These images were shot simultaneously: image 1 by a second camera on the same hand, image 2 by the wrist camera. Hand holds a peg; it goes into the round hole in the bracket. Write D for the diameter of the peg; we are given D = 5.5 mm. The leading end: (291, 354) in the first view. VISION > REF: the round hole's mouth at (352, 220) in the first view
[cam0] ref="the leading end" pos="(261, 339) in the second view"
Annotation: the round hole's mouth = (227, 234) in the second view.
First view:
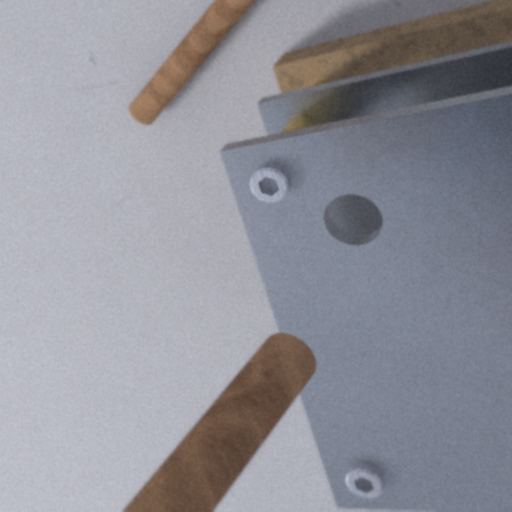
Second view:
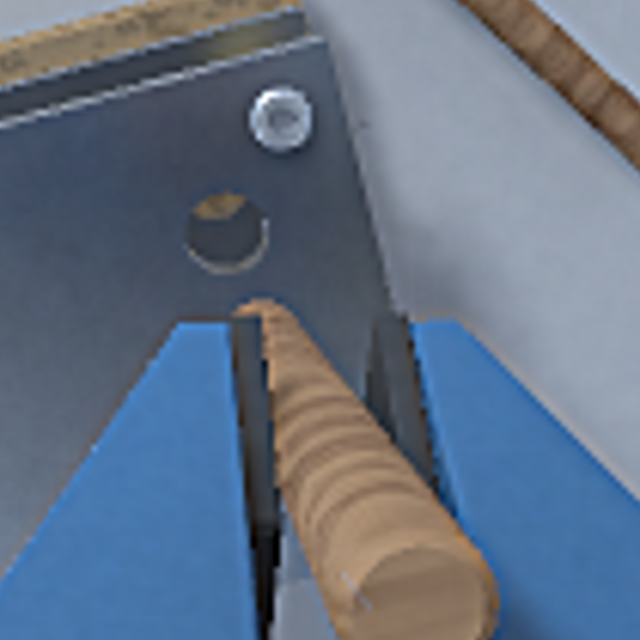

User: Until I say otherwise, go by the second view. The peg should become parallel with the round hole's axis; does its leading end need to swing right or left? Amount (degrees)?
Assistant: Left, 1°
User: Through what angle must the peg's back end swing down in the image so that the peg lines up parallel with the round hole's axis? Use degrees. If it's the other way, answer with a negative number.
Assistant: +10
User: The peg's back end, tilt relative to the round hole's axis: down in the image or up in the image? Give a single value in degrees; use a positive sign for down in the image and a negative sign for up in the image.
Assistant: -10
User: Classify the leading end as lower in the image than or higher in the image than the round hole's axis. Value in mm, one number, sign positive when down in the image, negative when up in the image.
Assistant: -1
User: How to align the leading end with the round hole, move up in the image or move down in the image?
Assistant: Down
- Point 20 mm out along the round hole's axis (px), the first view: (322, 296)
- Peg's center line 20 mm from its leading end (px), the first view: (197, 474)
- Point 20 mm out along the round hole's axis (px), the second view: (245, 298)
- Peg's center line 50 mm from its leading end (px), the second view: (341, 478)
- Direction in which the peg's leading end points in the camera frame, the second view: [0.01, -0.05, 1.00]
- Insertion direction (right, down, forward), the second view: [0.00, -0.23, 0.97]
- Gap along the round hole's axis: 32 mm
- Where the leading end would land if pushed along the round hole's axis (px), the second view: (229, 227)
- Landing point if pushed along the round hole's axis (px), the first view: (347, 218)
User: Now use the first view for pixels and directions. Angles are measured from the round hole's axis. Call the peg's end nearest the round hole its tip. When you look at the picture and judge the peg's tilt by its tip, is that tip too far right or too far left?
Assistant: The tip is too far right.
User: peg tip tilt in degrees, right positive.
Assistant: 10
